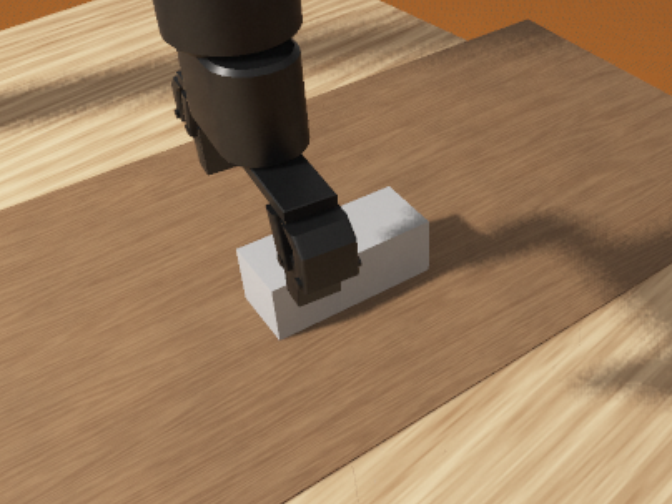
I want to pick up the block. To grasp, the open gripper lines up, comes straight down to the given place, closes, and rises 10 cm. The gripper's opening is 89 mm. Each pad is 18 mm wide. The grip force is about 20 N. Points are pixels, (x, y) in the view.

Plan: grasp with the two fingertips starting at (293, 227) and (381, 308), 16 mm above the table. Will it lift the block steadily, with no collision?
Yes
